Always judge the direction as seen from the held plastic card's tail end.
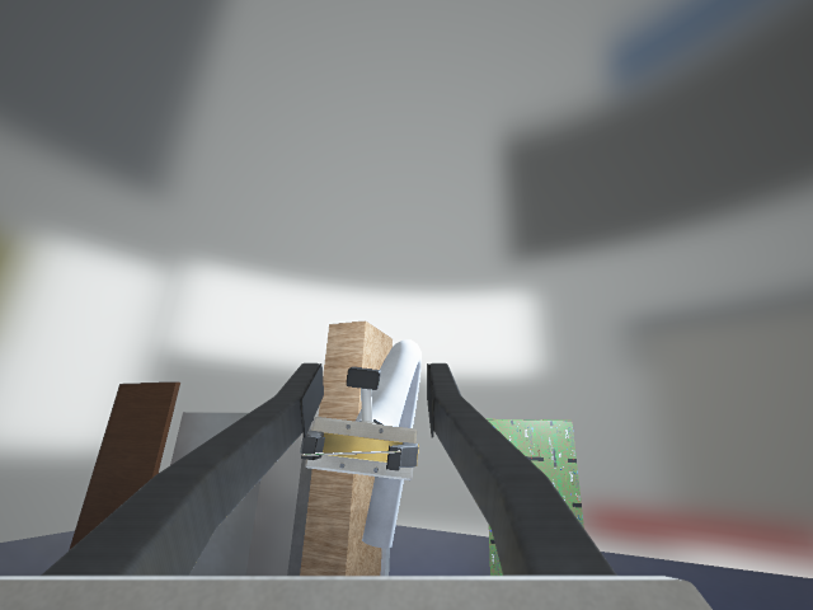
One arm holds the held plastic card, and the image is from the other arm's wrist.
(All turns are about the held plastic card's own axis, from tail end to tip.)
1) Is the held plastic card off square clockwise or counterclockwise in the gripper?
Clockwise

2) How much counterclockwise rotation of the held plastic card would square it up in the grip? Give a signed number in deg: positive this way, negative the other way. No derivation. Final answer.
8
